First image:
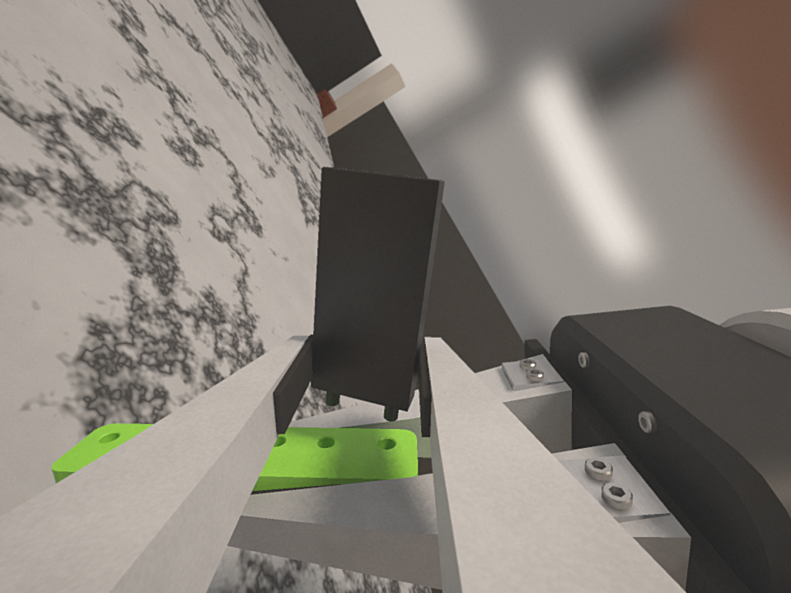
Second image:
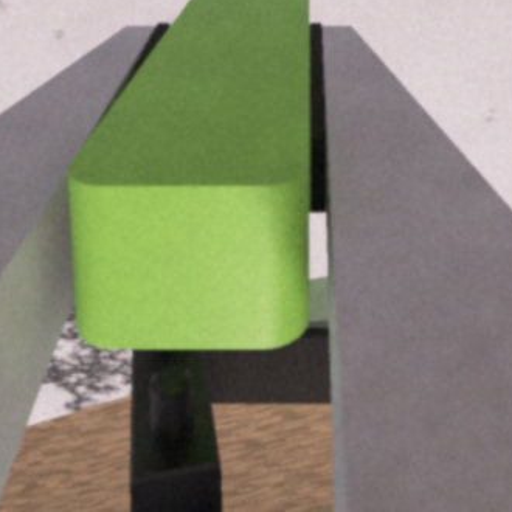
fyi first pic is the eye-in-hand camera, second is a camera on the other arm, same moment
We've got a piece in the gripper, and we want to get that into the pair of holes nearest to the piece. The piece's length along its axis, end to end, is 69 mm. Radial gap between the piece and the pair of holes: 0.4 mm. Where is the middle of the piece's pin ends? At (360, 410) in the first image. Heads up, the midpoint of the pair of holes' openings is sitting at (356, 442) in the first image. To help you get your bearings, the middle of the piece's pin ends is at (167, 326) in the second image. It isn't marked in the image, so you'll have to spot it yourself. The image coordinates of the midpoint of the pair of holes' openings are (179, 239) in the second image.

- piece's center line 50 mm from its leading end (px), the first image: (376, 249)
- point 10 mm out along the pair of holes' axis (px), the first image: (355, 414)
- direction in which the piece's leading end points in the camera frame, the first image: [-0.11, 0.95, 0.30]
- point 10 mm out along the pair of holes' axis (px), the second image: (181, 316)
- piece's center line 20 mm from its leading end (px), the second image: (174, 489)
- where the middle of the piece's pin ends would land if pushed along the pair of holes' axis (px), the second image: (164, 245)
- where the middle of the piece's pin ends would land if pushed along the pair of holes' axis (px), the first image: (361, 439)

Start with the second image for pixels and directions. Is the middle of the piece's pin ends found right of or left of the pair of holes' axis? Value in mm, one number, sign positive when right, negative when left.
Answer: -1.7

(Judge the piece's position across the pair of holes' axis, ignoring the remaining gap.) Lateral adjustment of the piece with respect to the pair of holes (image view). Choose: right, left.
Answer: Right

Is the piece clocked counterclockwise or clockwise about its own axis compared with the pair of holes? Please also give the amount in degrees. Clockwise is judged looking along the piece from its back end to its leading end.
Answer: clockwise, 13 deg

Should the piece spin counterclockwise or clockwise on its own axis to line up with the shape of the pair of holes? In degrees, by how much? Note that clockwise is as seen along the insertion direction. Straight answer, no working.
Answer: counterclockwise, 13 deg

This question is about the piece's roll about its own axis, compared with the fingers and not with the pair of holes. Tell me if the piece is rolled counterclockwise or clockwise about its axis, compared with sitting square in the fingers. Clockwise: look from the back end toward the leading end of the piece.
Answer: clockwise

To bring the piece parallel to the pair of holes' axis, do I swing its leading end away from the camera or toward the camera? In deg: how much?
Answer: toward, 6 deg

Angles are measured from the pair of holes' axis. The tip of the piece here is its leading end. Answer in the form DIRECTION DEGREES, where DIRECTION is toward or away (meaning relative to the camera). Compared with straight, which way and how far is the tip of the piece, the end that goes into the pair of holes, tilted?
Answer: away 6

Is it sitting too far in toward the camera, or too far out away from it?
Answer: Too far in toward the camera
